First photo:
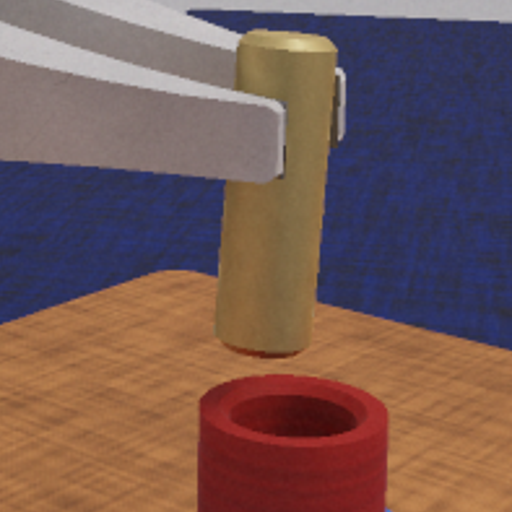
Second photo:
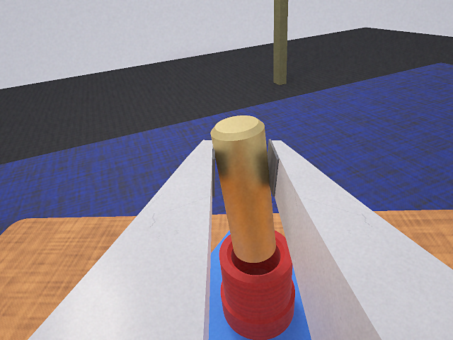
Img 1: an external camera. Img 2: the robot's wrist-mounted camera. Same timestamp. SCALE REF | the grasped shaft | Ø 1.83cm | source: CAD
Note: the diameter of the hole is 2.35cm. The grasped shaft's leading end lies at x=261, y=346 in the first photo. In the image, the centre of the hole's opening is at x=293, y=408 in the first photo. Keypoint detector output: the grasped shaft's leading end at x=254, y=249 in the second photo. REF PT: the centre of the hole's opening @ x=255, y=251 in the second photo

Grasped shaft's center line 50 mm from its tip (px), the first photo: x=284, y=80
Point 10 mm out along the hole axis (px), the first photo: x=294, y=355
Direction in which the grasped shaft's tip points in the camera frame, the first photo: [-0.08, 0.99, 0.06]
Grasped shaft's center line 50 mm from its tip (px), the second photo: x=239, y=146
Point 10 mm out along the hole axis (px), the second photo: x=254, y=236
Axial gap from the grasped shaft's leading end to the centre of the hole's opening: 0.0100 m
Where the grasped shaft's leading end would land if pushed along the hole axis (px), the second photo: x=255, y=264
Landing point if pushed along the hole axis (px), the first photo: x=260, y=398
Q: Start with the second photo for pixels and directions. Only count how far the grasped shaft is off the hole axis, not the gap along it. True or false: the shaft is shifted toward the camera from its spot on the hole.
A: True
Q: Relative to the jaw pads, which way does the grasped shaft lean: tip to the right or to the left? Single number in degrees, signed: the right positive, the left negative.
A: 10
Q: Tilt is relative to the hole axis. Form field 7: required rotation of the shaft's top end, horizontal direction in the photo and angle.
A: Right, 4°
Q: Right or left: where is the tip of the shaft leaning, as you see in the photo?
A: right
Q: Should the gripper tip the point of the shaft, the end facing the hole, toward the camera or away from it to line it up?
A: Away from it
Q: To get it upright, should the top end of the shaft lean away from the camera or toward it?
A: toward
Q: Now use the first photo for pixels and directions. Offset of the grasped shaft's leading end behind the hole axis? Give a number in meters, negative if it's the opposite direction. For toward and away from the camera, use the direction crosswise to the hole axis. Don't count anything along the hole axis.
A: 0.0042
